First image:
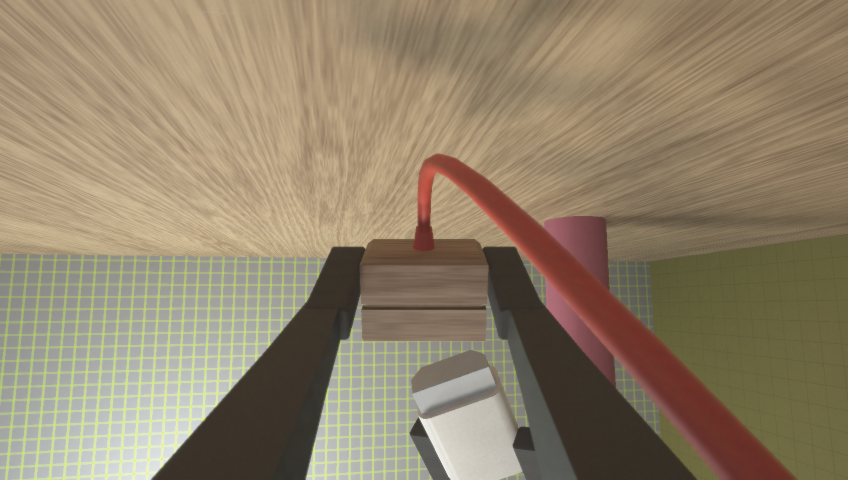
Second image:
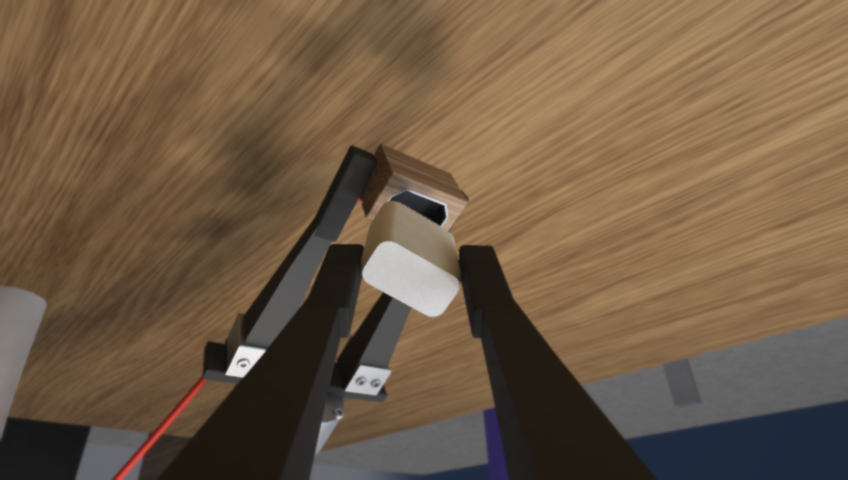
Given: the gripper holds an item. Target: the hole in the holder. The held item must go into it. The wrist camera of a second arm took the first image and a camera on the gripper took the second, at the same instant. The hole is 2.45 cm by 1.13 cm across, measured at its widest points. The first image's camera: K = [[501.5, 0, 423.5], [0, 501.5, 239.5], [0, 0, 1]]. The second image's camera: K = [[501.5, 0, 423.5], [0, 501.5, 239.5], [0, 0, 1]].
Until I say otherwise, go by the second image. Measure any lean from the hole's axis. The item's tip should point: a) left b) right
a

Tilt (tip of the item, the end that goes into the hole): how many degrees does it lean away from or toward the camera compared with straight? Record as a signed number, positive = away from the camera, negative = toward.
21°

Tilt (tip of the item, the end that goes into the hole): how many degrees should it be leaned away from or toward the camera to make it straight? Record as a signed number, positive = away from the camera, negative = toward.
-21°

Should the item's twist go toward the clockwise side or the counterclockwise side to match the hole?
counterclockwise

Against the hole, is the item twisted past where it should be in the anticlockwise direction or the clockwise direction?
clockwise

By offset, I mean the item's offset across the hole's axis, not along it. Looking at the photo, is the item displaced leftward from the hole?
Yes

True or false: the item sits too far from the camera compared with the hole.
False
